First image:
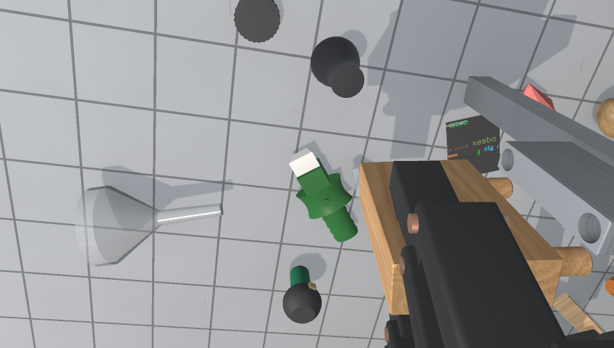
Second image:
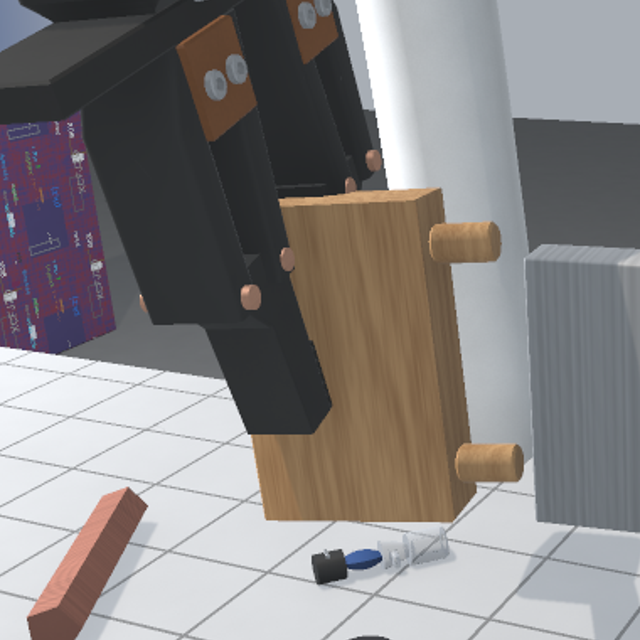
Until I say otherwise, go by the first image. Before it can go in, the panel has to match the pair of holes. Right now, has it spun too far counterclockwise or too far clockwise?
counterclockwise

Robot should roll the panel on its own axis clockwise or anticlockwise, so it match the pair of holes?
clockwise

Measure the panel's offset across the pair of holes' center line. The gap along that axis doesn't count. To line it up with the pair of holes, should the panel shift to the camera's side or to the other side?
the other side

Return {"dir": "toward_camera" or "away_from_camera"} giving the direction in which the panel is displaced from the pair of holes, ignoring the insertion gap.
{"dir": "toward_camera"}

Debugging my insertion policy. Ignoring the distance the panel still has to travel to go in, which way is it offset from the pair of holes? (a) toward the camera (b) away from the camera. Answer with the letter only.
a

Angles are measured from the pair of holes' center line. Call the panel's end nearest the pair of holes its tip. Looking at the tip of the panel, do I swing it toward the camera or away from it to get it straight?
Away

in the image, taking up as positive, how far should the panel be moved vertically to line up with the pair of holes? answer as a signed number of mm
+10.1 mm

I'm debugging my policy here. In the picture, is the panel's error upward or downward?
Downward

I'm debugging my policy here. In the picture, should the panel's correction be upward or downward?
Upward

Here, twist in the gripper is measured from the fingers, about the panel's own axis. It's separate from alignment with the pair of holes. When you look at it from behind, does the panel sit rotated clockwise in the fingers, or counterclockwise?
counterclockwise
